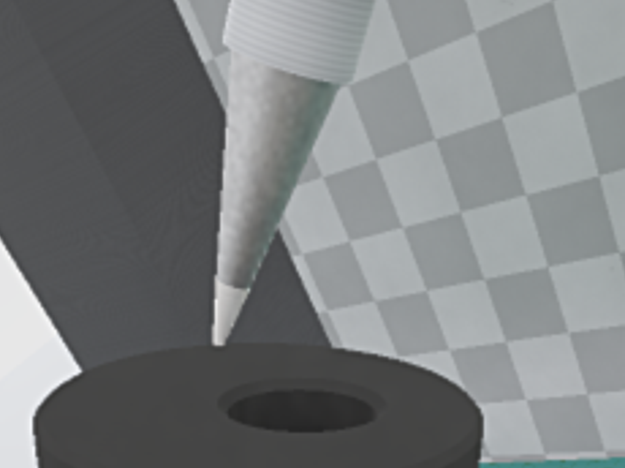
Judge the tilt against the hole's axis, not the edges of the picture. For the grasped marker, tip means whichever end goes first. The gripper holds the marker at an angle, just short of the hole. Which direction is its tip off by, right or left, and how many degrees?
Left, 15 degrees

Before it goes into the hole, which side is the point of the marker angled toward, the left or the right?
It's angled toward the left.

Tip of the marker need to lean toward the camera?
Yes

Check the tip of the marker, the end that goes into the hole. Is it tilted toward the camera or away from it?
Away from it

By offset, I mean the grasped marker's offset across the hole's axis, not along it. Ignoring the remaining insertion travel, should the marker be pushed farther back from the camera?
No.

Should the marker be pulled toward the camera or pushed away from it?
pulled

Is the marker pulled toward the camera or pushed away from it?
pushed

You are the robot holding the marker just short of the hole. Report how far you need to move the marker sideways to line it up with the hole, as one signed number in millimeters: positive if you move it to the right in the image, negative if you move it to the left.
+9 mm

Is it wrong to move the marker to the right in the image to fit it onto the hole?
No
